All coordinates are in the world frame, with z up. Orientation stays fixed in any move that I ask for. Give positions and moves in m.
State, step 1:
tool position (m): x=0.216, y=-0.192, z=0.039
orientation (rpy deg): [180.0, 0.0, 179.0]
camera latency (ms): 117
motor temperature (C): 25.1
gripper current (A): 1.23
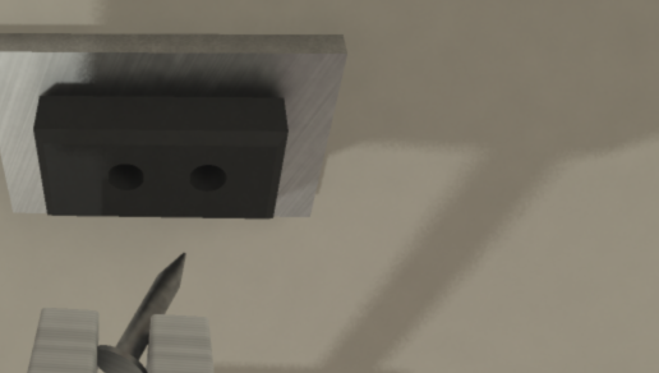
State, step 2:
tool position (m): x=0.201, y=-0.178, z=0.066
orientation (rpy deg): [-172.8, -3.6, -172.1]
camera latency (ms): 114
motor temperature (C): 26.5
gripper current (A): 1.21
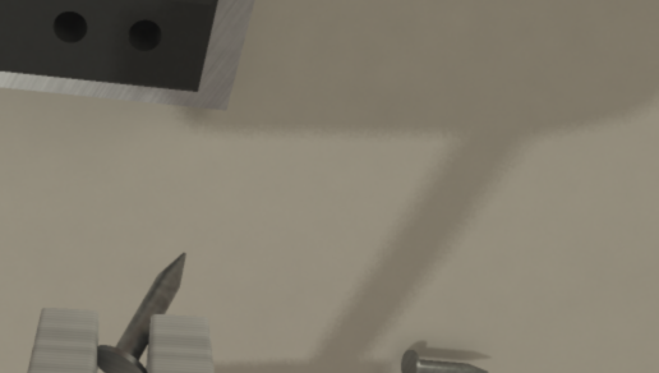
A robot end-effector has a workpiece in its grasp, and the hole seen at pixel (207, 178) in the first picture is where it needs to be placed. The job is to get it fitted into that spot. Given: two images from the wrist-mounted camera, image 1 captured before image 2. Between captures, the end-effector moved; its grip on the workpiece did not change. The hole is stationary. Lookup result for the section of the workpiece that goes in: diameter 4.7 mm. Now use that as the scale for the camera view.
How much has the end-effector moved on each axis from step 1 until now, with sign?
x=-0.015, y=0.014, z=0.027

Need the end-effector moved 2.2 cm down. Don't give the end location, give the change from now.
x=0.000, y=0.000, z=-0.022

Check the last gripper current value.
1.21 A
